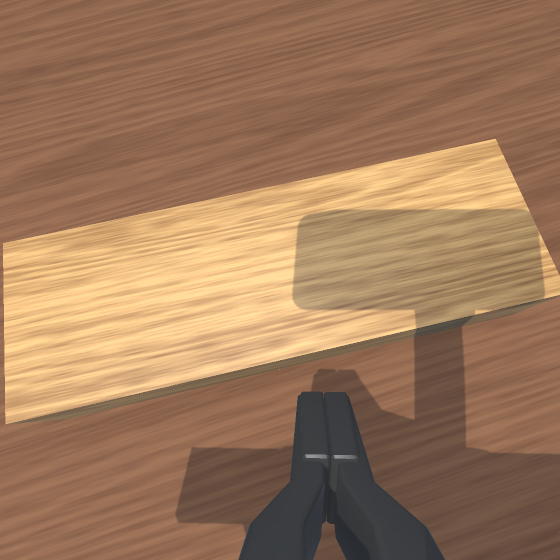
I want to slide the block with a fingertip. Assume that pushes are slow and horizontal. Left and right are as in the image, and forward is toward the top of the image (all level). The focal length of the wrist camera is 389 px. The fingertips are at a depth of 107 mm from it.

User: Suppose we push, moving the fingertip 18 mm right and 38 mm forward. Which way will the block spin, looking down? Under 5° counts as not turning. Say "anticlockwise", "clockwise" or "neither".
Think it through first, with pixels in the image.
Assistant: The push goes from (321, 423) to (377, 287).
In the image, it goes mostly up.
The center of mass is at (276, 281).
The push's line passes right of the center of mass.
Pushing up, right of the center of mass, turns it counterclockwise.
Answer: anticlockwise

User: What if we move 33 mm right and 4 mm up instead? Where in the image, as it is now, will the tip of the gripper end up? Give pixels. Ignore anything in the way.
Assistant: (448, 424)
